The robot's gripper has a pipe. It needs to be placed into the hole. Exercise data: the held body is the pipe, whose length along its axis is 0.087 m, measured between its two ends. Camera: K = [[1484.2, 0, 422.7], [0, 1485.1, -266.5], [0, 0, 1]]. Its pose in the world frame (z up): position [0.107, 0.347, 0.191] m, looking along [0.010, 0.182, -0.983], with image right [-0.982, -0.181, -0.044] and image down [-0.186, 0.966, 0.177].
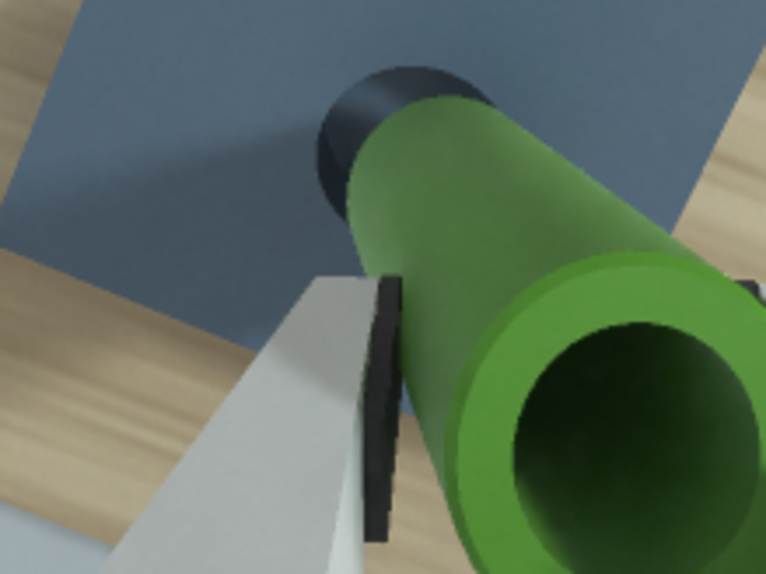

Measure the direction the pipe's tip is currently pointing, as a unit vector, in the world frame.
[0.10, 0.32, -0.94]
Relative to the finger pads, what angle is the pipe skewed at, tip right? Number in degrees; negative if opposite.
-9
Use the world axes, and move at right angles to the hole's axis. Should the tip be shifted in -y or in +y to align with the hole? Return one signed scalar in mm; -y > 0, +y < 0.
0.5
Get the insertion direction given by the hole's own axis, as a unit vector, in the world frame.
[0.00, 0.00, -1.00]
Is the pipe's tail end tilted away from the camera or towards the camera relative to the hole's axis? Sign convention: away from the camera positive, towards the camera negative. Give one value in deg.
-18
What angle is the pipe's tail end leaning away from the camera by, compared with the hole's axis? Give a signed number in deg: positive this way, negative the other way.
-18
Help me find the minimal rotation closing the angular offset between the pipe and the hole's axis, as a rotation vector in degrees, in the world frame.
[-19, 6, 0]
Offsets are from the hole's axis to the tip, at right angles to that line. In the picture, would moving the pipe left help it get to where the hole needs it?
Yes
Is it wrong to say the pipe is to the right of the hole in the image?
No
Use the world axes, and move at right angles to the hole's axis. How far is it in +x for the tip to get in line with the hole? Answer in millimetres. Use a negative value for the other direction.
4.4
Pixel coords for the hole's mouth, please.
(414, 159)
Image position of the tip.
(447, 198)
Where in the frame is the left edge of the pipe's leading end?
(347, 191)
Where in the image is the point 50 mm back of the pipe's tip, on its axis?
(525, 304)
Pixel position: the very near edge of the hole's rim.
(421, 66)
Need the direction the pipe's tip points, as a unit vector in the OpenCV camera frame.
[-0.12, 0.13, 0.98]
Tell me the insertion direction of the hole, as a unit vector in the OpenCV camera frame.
[0.04, -0.18, 0.98]
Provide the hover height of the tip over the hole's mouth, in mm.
7.3 mm
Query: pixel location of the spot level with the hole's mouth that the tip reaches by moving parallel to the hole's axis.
(448, 169)
